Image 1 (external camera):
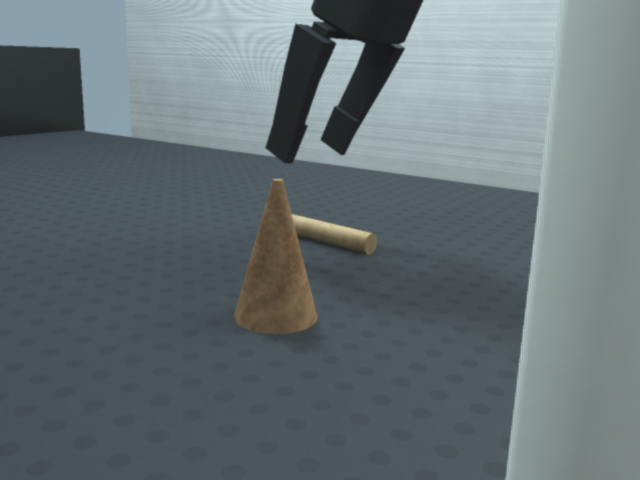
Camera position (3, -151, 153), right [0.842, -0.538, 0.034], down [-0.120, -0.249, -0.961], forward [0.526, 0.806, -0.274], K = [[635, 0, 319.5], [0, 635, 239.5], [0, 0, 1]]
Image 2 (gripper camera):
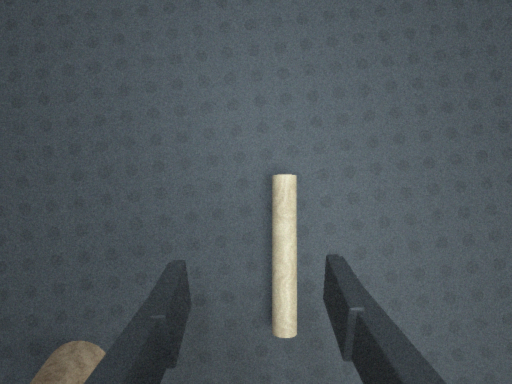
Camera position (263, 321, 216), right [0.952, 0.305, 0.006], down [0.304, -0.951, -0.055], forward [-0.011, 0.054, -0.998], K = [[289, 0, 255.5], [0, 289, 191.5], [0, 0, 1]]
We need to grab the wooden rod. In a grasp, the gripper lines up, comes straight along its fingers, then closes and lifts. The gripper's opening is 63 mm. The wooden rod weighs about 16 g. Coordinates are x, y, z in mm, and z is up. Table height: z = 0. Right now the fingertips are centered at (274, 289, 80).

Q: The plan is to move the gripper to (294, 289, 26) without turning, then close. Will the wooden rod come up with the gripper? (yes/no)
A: no

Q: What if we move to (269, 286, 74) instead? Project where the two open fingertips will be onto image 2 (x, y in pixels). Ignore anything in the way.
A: (180, 283) and (309, 278)

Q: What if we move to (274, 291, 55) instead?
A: (200, 267) and (314, 263)
